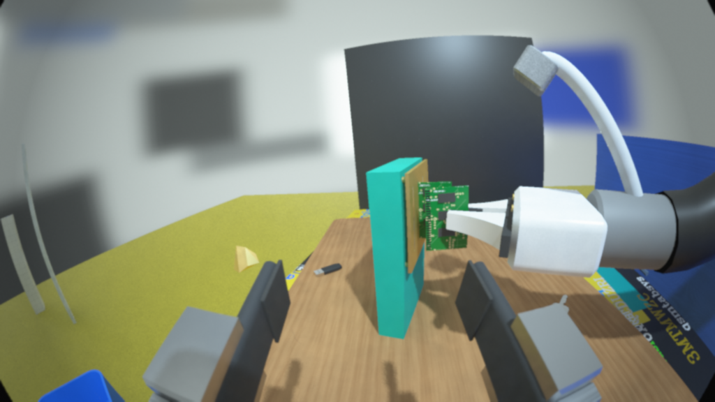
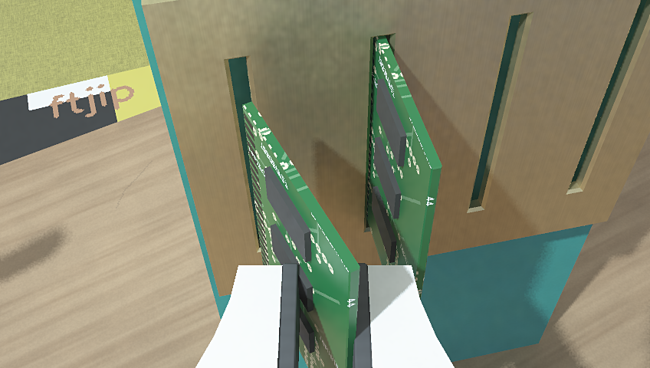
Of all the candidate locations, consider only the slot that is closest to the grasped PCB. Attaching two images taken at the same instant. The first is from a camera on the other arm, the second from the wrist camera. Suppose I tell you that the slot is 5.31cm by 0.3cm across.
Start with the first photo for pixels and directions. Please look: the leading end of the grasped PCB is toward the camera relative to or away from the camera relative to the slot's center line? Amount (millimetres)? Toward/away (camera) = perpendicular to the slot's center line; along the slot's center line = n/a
0.3 mm toward

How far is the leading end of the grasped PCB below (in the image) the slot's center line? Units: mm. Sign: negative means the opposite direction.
0.3

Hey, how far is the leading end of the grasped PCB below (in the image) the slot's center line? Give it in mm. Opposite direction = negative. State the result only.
0.3

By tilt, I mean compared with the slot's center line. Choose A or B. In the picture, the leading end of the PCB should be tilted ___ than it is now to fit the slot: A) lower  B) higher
B

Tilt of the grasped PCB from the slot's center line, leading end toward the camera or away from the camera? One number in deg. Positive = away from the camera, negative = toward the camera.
-14

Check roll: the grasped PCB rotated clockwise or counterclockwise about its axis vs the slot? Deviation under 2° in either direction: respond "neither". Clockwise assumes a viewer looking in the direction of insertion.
neither

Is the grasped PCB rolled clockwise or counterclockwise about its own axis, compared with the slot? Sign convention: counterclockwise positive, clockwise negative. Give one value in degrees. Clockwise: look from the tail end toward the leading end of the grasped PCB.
-1
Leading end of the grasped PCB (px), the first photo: (425, 220)
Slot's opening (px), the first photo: (414, 220)
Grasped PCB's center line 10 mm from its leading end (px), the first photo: (438, 220)
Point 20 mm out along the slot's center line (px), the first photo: (438, 220)
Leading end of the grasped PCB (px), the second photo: (259, 208)
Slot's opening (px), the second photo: (254, 169)
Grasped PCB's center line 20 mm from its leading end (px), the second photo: (307, 291)
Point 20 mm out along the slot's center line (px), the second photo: (270, 253)
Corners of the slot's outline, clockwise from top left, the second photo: (228, 62), (246, 59), (272, 247), (259, 250)
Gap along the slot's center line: 9.5 mm
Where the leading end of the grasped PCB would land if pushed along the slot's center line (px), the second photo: (252, 170)
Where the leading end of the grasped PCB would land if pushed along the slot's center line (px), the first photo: (413, 220)

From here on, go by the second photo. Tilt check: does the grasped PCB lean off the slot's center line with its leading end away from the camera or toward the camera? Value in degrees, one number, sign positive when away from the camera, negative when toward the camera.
0

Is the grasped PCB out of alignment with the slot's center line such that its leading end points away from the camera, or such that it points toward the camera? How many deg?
0°

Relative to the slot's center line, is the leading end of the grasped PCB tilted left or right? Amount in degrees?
15° left

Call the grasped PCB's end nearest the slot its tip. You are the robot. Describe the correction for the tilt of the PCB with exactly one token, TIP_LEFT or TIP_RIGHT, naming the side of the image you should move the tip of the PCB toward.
TIP_RIGHT
